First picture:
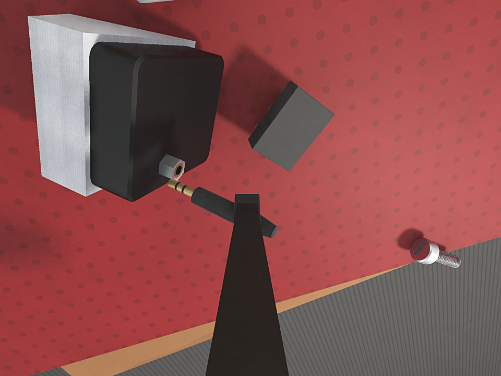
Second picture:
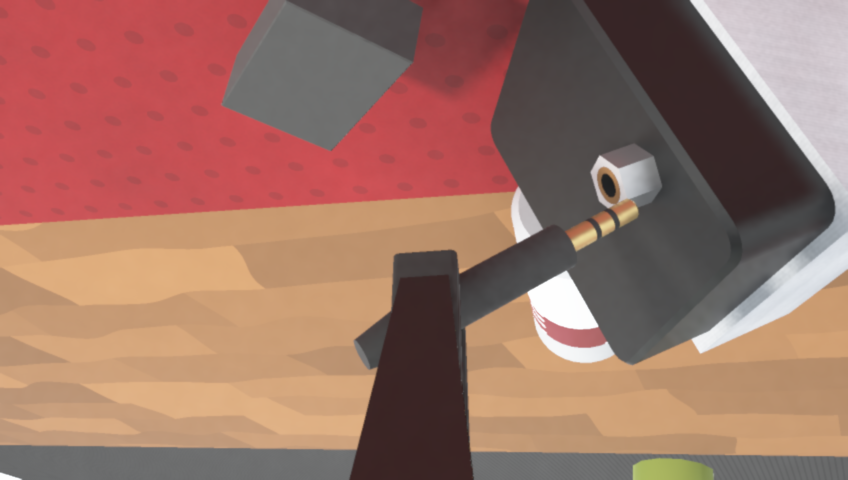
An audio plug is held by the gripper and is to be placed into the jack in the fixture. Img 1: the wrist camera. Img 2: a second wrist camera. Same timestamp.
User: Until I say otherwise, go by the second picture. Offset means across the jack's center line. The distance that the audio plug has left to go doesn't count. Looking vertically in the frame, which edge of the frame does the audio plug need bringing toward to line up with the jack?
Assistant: The top edge

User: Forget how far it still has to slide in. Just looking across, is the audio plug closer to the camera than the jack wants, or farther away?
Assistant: closer

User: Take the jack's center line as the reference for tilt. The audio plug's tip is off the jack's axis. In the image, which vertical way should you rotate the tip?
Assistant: Down

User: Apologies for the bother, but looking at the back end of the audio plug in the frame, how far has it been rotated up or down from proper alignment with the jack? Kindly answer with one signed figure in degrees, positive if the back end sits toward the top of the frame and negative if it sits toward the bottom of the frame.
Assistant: -7°

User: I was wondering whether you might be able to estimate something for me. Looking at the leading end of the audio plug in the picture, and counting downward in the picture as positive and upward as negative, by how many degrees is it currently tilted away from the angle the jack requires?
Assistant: -7°
